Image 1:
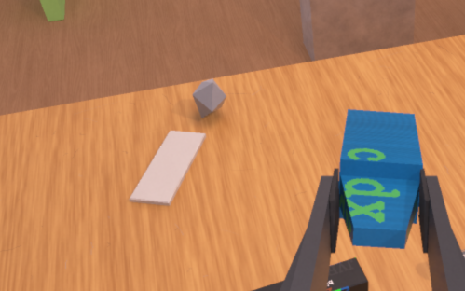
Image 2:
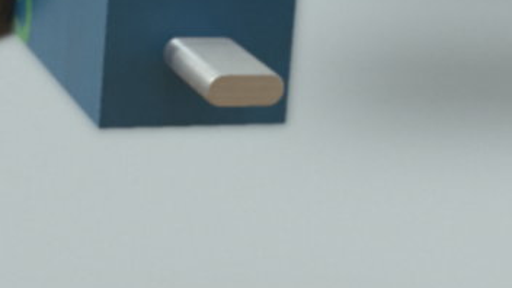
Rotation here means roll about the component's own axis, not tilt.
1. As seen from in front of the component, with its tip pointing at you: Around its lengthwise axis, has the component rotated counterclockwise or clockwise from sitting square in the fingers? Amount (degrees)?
Counterclockwise, 4 deg
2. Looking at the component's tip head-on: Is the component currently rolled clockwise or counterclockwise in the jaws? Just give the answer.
Counterclockwise
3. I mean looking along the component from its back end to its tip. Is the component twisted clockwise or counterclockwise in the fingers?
Clockwise
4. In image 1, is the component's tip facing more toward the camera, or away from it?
Away
